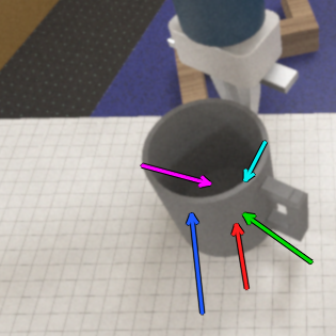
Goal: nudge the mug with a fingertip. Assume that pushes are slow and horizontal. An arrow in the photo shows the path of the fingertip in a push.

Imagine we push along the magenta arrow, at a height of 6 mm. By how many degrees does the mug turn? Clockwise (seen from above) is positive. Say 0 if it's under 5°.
8
